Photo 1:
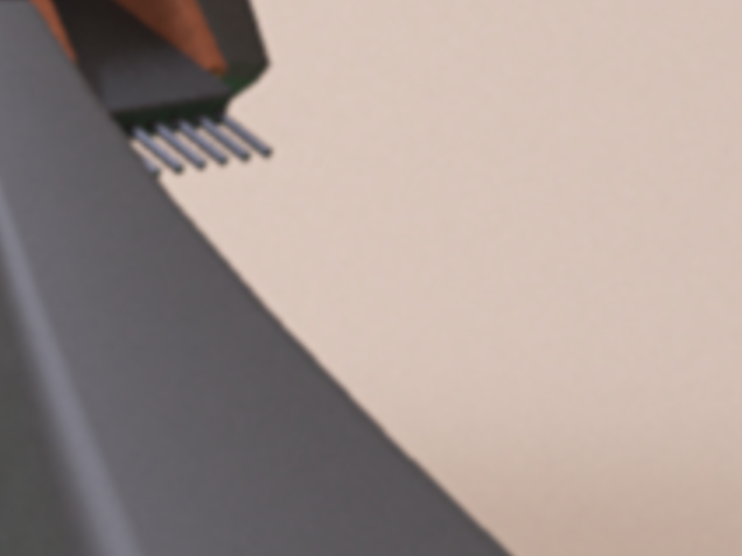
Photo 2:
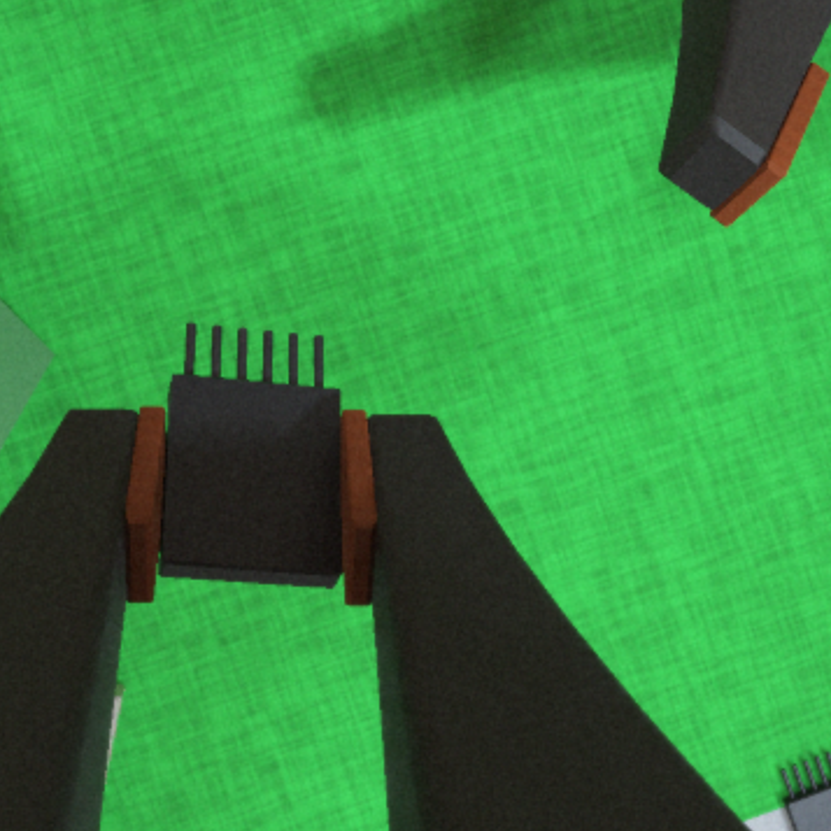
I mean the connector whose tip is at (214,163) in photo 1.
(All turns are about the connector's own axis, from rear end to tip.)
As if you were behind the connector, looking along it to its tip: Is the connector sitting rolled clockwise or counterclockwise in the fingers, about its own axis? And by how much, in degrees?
8.5° clockwise
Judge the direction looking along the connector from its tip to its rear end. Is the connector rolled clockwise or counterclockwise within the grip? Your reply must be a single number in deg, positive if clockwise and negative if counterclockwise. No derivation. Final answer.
-8.5
